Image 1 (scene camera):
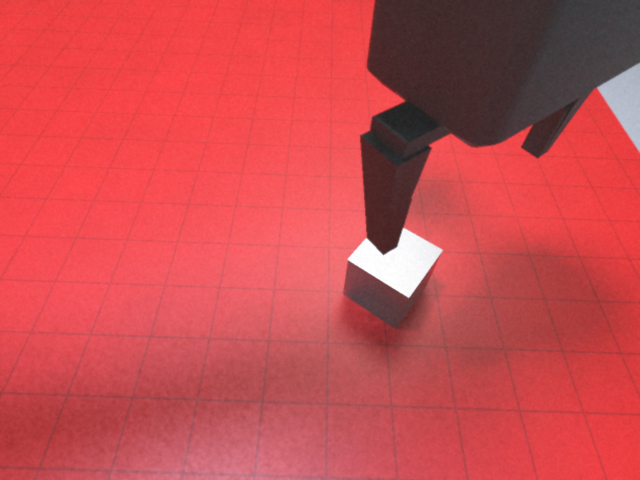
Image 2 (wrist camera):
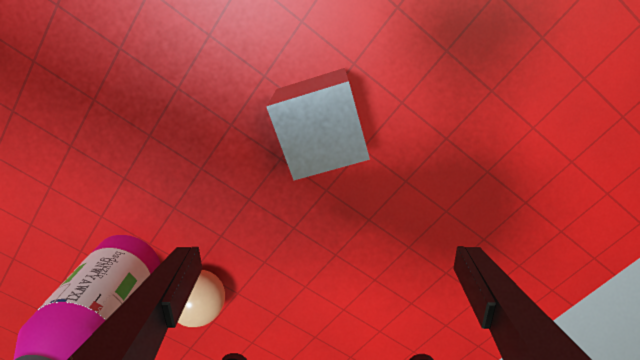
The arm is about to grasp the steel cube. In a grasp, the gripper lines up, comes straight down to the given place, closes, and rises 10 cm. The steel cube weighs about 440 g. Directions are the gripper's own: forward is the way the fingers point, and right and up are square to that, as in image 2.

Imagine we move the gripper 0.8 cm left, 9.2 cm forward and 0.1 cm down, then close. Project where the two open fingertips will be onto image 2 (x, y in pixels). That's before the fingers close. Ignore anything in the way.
(236, 157) and (388, 157)

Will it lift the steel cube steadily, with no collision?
No.
